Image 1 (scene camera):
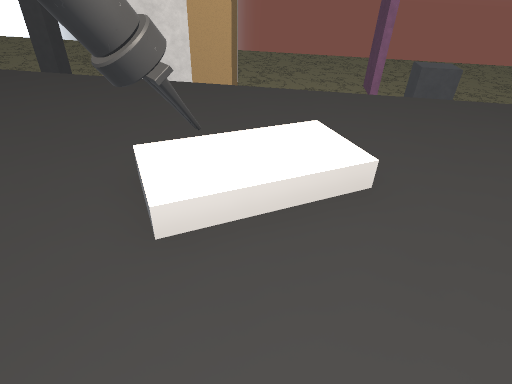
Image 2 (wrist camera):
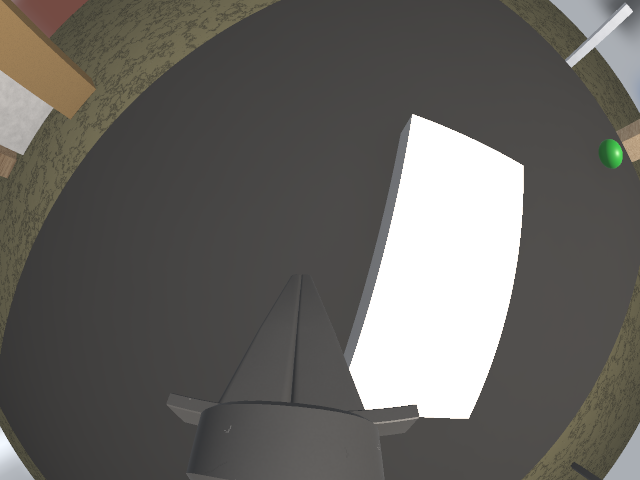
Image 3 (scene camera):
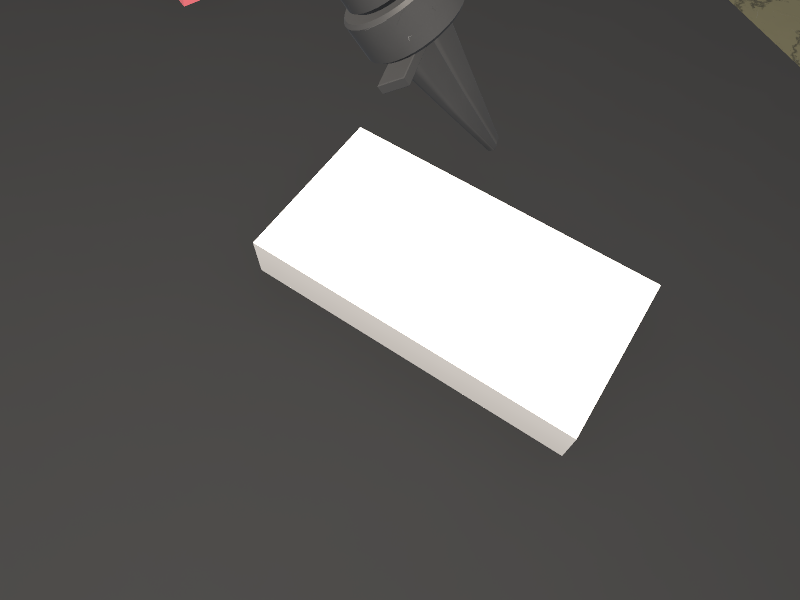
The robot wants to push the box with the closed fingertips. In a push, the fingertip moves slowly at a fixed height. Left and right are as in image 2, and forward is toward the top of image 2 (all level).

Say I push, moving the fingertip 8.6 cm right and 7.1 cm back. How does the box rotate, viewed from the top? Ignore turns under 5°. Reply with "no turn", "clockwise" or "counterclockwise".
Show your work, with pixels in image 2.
The push goes from (301, 276) to (428, 375).
In image 2, it goes mostly right.
The center of mass is at (446, 273).
The push's line passes below the center of mass.
Pushing right, below the center of mass, turns it counterclockwise.
Answer: counterclockwise
